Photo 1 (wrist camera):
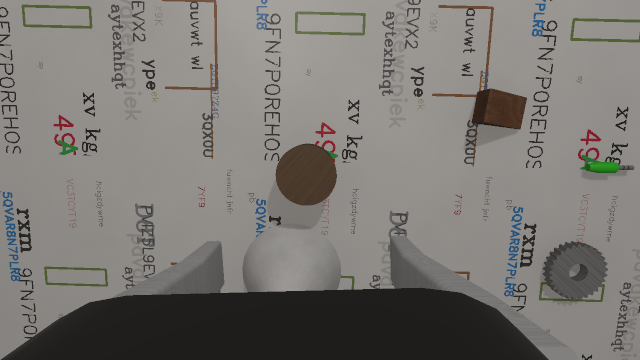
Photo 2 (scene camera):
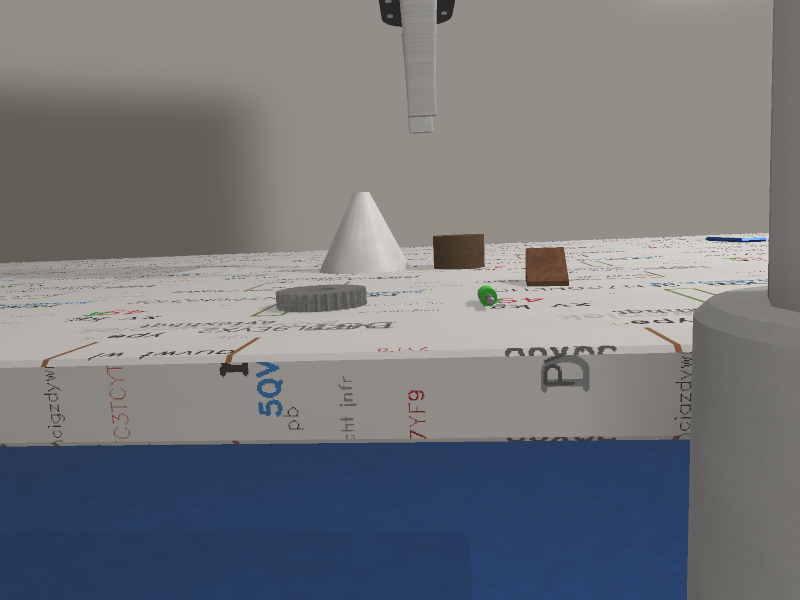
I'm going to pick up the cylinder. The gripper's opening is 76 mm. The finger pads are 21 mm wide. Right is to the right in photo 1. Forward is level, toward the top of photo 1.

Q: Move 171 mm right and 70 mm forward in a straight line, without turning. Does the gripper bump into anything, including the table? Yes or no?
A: No
